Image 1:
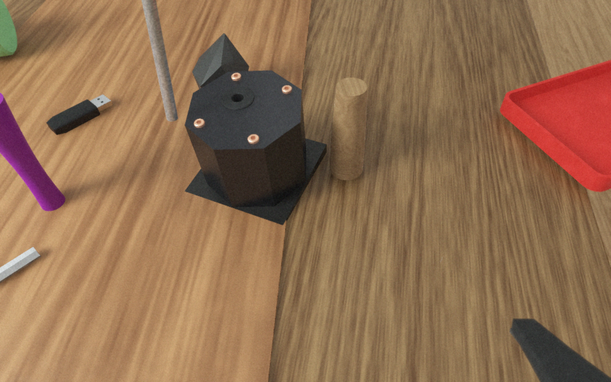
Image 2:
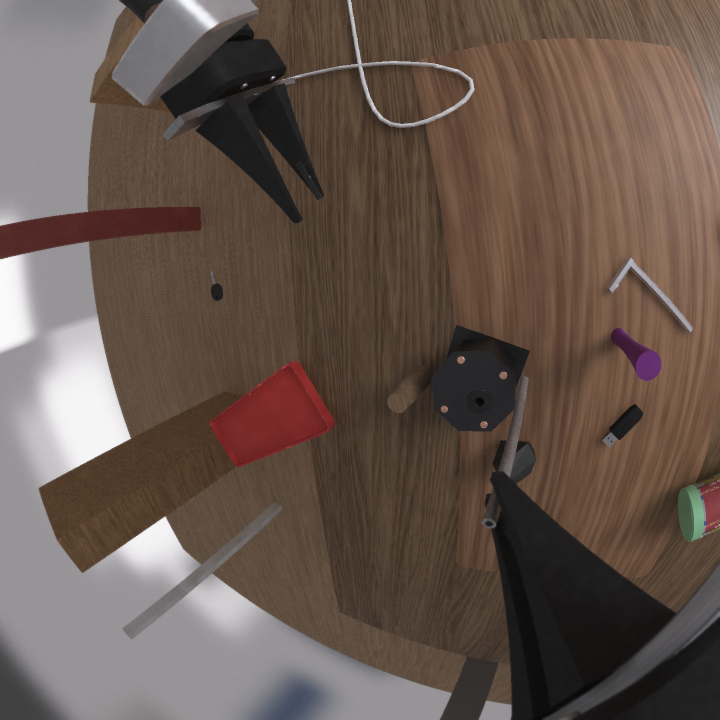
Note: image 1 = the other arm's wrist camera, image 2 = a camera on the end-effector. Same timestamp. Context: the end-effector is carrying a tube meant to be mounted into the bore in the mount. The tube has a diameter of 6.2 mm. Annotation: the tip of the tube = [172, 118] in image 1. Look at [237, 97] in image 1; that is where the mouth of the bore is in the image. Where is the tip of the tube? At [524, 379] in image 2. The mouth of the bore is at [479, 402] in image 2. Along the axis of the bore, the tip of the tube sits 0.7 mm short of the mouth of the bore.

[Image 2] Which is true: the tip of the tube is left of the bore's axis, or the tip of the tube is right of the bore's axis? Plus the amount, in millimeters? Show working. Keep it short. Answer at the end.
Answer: Tip at [524, 379], bore at [479, 402]
Gap along the axis ≈ 0.7 mm
Pushed straight in, it lands at [524, 379]
Its miss has a component of 41.0 px right
Scale that way ≈ 1.32 px/mm
Offset = 41.0 / 1.32 = 31.1 mm
Answer: Right, 31.1 mm

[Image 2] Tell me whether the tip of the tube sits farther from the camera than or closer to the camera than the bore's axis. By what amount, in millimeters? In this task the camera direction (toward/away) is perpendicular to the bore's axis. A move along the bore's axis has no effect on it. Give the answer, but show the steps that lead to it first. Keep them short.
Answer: Image 2: tip at [524, 379], bore at [479, 402]
Image 1: tip at [172, 118], bore at [237, 97]
Let g be the gap along the axis, d the offset away from image 2's camera, and s the offset to the right in image 2
s ≈ 31.0 mm
In image 2 it looks -25.3 mm out along the axis: 0.37 g + 0.92 d - 0.16 s = -25.3
In image 1 it looks -4.0 mm out along the axis: 0.77 g + 0.58 d + 0.27 s = -4.0
Solving: g = 0.8 mm, d = -22.4 mm
Answer: Closer, 22.4 mm

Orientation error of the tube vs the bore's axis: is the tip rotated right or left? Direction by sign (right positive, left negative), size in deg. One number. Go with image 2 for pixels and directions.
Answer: 4

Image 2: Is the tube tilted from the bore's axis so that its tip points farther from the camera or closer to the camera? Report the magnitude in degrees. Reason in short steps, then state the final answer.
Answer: Tip at [524, 379]
50 mm back along its center line: [517, 417]
If it were straight, that would be at [525, 404]
The difference has a component of 13.8 px farther from the camera
At about 1.62 px/mm, that's 13.8 / 1.62 = 8.5 mm
Its rear end leans asin(8.5 / 50) = 10° that way, so its tip points closer to the camera
Answer: Closer, 10 deg
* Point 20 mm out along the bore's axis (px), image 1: [230, 68]
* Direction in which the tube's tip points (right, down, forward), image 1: [-0.05, 0.71, 0.70]
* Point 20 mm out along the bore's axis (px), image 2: [475, 412]
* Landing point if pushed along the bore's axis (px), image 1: [172, 119]
